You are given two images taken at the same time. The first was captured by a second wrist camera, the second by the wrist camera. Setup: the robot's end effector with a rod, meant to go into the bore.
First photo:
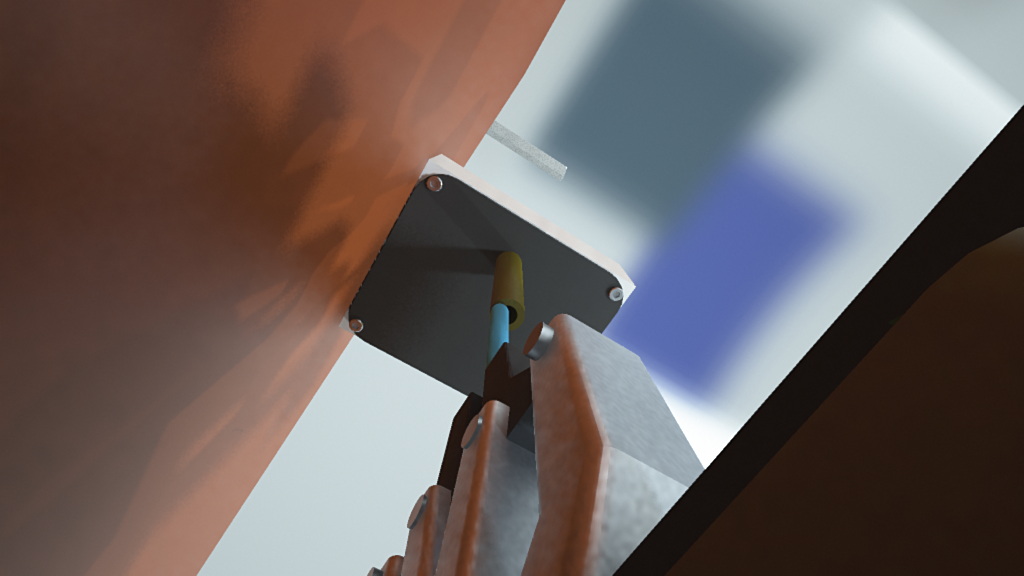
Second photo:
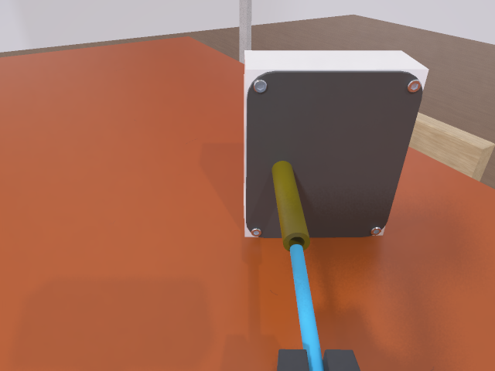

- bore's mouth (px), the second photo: (296,242)

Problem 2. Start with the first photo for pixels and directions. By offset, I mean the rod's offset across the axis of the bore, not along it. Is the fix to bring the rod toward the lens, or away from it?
Away from the lens, 1 mm.

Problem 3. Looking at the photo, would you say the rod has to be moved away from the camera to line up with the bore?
Yes
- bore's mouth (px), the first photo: (507,315)
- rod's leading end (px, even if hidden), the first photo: (499,311)
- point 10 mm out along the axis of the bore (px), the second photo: (300,262)
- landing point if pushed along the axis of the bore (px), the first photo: (499,310)
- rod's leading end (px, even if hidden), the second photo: (296,247)
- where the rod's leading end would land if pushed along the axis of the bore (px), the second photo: (296,247)
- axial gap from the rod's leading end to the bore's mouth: 0 mm
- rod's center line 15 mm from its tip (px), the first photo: (498,332)
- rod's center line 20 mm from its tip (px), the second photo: (302,291)
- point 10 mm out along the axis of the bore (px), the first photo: (506,329)
